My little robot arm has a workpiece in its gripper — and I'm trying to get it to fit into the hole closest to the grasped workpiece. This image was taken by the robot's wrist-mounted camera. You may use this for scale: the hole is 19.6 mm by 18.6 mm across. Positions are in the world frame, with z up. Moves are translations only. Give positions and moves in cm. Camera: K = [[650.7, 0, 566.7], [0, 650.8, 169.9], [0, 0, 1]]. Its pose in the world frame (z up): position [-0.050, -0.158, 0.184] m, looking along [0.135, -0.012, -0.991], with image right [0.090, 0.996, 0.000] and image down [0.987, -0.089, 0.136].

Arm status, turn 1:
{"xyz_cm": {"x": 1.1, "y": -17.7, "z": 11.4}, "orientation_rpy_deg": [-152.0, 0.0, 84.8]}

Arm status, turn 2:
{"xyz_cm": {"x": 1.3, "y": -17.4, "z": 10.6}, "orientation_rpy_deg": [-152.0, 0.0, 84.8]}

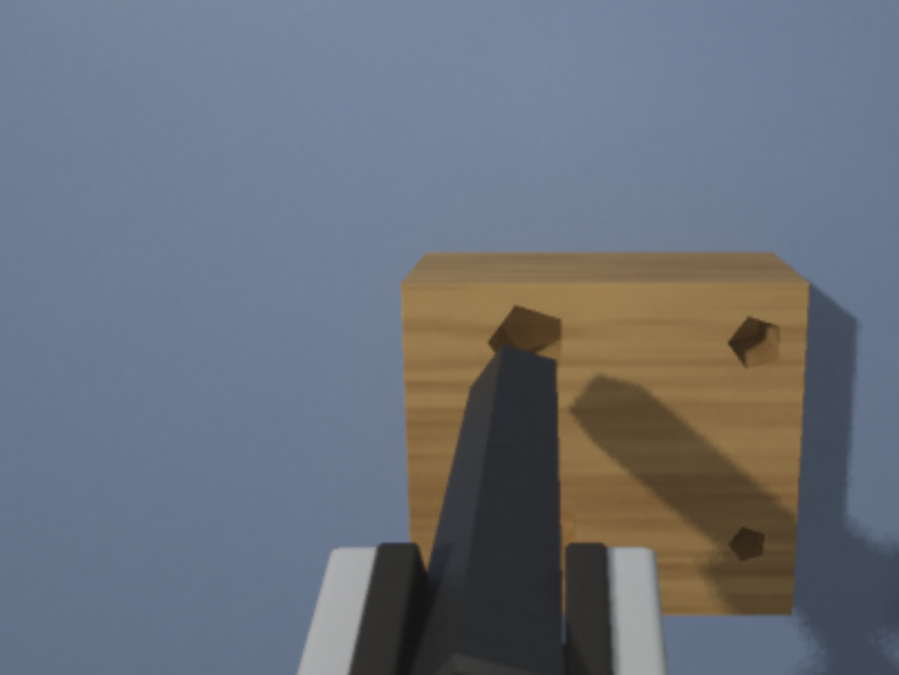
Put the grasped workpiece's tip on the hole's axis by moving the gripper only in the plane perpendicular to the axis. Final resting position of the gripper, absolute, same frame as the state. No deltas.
{"x": 1.4, "y": -17.3, "z": 10.6}

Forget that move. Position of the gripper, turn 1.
{"x": 1.1, "y": -17.7, "z": 11.4}

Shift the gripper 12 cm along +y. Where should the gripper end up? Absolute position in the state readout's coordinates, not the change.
{"x": 1.3, "y": -5.4, "z": 10.6}
